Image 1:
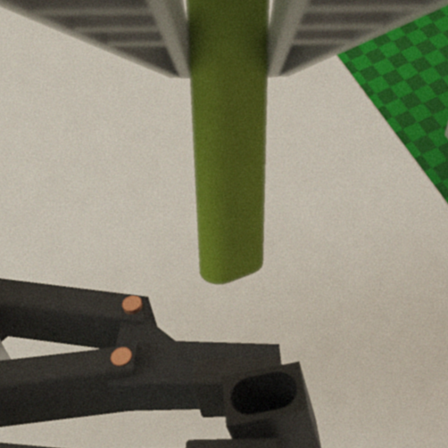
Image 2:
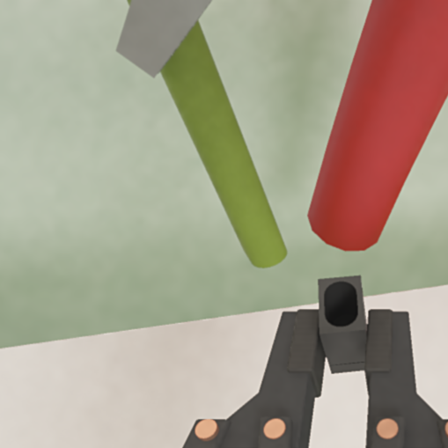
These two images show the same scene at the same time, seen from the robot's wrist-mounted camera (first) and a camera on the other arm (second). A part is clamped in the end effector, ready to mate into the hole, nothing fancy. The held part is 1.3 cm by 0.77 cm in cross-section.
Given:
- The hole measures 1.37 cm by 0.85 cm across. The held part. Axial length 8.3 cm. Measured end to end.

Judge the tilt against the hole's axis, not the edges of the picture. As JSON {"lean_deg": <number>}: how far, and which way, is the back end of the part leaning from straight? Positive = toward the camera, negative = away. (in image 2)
{"lean_deg": -14}

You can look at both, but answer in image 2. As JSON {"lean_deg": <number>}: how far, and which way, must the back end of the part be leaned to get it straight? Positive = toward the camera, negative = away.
{"lean_deg": 14}

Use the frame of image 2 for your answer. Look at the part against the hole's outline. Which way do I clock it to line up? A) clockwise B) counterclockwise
A

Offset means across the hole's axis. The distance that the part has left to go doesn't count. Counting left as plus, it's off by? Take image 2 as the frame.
13.1 mm

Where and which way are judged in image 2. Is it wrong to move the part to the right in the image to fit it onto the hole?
No

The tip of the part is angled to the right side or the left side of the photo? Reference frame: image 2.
It is angled to the right side.

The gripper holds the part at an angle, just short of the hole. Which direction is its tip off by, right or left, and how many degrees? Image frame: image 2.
Right, 3 degrees

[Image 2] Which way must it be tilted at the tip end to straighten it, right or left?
left

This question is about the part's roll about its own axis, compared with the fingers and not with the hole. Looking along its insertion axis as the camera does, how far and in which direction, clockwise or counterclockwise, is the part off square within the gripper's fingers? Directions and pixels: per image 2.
It's 28° counterclockwise off square in the fingers.

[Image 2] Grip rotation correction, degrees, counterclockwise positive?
-28°
